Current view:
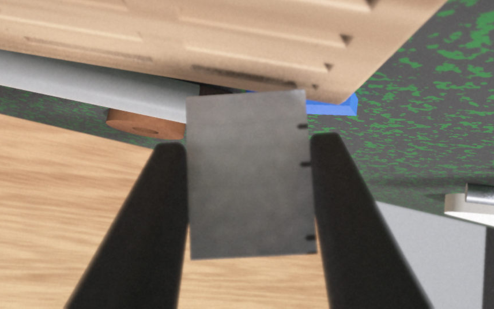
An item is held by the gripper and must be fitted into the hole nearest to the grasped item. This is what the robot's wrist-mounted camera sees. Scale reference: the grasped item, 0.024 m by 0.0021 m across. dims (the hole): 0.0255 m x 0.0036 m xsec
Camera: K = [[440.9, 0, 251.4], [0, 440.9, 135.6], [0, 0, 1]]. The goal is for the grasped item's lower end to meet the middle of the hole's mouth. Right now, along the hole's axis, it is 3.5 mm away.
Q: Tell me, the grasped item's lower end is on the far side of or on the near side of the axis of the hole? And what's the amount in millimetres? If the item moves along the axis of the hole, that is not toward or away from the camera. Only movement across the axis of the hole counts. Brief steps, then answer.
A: Leading end at (245, 94), hole at (254, 77)
Gap along the axis ≈ 3.5 mm
Pushed straight in, it lands at (247, 77)
Its miss has a component of 0.7 px to the far side
Scale that way ≈ 1.56 px/mm
Offset = 0.7 / 1.56 = 0.4 mm
=> Far side, 0.4 mm
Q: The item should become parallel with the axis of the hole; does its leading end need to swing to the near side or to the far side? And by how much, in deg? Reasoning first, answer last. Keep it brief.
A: If it were straight, the item would be seen about 74° from end-on
It's seen about 74° from end-on
Its back end leans 74 - 74 = 0°
=> 0°
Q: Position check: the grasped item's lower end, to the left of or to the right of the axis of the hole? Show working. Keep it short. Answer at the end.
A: Leading end at (245, 94), hole at (254, 77)
Gap along the axis ≈ 3.5 mm
Pushed straight in, it lands at (247, 77)
Its miss has a component of 6.2 px left
Scale that way ≈ 4.91 px/mm
Offset = 6.2 / 4.91 = 1.3 mm
=> Left
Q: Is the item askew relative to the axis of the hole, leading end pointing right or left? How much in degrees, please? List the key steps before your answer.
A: Leading end at (245, 94)
30 mm back along its center line: (253, 246)
If it were straight, that would be at (220, 244)
The difference has a component of 32.5 px right
At about 5.26 px/mm, that's 32.5 / 5.26 = 6.2 mm
Its back end leans asin(6.2 / 30) = 12° that way, so its leading end points left
=> Left, 12°
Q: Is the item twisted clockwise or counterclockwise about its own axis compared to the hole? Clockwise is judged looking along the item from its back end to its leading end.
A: Counterclockwise
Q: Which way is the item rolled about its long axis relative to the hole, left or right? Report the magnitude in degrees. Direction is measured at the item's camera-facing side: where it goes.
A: Left, 6°
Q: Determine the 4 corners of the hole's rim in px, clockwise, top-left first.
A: (191, 64), (317, 85), (313, 90), (192, 70)
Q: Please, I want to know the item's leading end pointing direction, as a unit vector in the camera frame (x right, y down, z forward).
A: [-0.05, -0.98, 0.18]
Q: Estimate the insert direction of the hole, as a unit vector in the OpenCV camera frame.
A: [0.15, -0.97, 0.19]
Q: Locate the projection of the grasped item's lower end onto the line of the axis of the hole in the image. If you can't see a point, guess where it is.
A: (251, 94)
